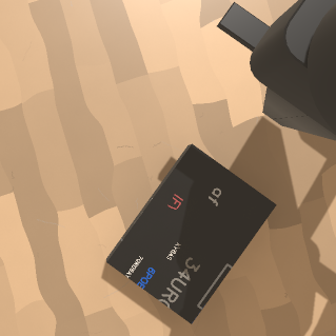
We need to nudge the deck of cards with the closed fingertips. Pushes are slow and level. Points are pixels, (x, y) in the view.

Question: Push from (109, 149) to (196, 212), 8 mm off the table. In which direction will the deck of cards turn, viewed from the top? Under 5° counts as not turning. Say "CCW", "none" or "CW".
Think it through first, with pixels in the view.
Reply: In the view, it goes mostly right.
The center of mass is at (189, 232).
The push's line passes above the center of mass.
Pushing right, above the center of mass, turns it clockwise.
Answer: CW
